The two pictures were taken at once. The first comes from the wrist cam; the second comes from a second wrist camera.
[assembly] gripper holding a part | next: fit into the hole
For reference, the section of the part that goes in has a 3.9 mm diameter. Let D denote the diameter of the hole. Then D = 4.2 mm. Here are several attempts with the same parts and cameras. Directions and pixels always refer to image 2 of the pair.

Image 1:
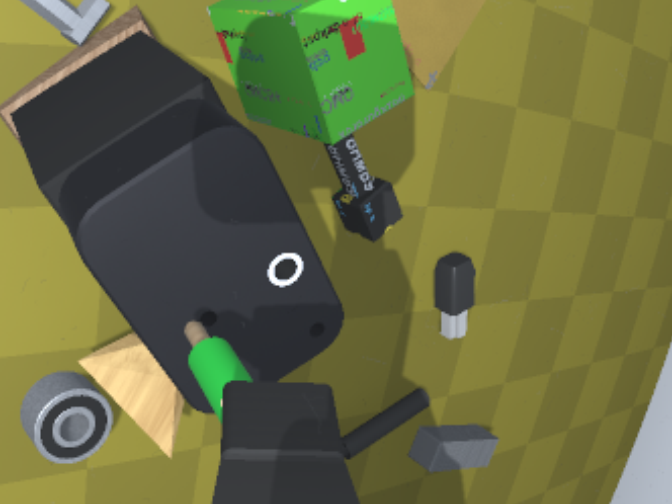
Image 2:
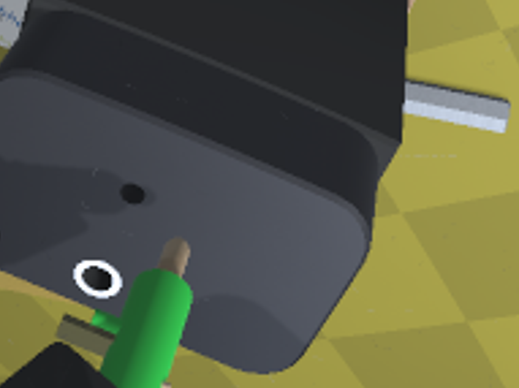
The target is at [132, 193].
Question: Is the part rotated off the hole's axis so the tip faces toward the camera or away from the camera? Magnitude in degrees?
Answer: 0°

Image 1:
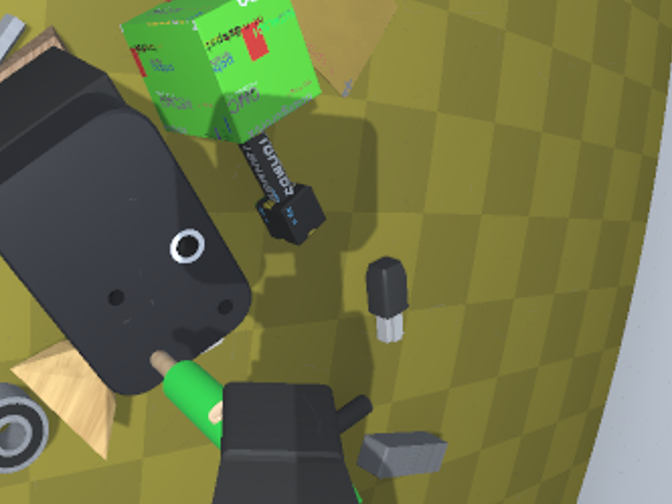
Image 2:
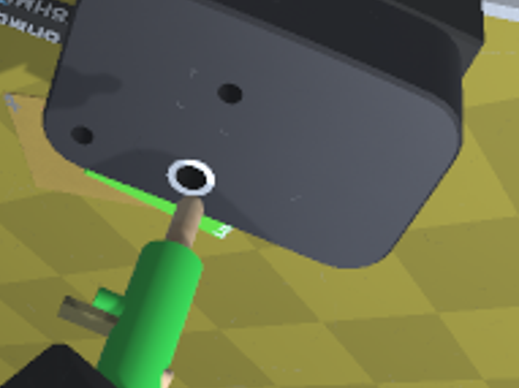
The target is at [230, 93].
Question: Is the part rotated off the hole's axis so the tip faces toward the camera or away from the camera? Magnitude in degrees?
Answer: Toward, 7°

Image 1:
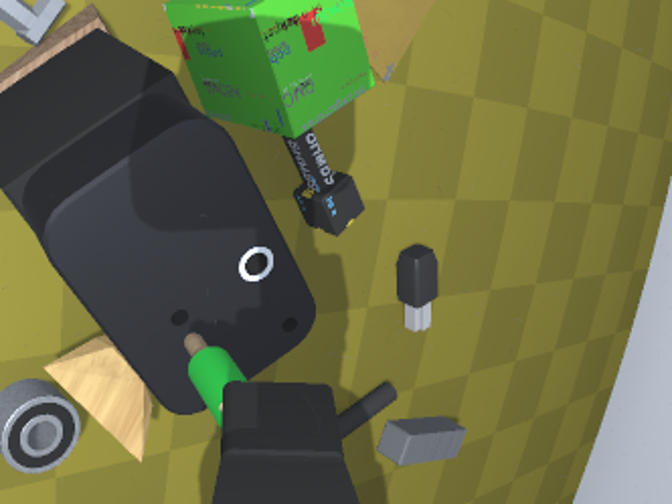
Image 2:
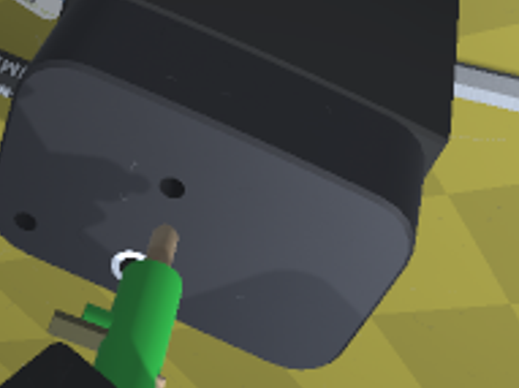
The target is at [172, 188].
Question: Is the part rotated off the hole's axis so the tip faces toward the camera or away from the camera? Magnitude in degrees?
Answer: Away, 2°

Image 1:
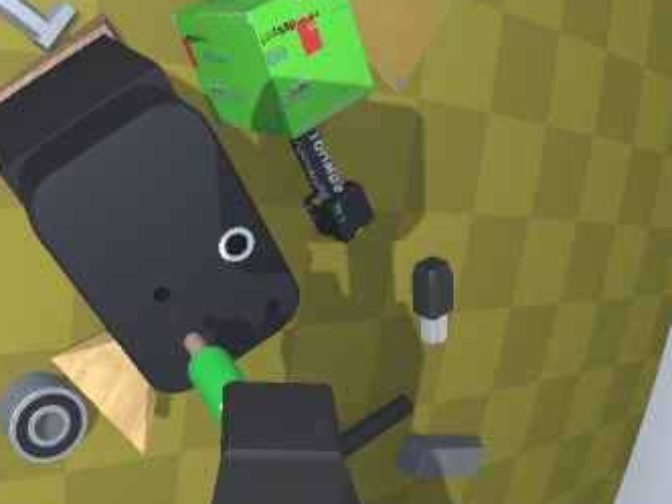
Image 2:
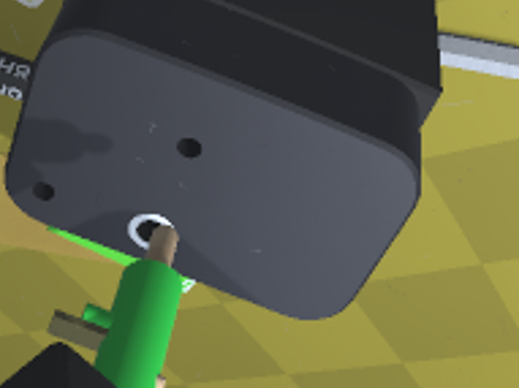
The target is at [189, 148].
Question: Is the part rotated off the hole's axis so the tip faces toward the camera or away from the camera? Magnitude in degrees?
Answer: 0°
